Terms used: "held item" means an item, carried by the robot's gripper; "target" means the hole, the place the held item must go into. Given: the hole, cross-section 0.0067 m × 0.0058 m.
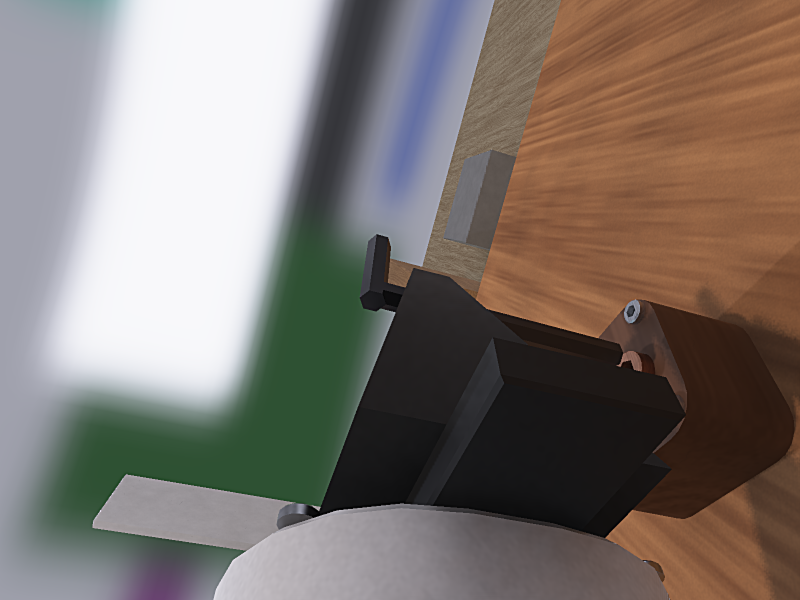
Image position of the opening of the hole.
(625, 372)

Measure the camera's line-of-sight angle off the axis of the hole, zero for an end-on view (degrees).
56 degrees

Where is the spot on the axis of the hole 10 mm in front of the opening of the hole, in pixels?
(591, 363)

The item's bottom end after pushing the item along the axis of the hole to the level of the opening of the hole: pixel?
(632, 360)

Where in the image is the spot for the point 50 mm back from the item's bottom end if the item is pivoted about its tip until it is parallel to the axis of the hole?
(430, 310)

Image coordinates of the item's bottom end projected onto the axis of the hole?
(610, 368)

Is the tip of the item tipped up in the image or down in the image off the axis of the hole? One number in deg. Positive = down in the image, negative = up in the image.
1

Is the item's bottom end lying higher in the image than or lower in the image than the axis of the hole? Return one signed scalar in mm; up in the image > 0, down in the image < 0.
3.4

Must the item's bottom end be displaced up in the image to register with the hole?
no

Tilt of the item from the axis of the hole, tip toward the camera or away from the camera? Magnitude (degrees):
toward, 3 degrees

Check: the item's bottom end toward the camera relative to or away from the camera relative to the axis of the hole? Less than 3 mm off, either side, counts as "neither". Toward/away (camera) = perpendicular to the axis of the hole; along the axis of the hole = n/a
neither

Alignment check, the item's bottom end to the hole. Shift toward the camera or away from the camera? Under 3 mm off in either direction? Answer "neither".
neither
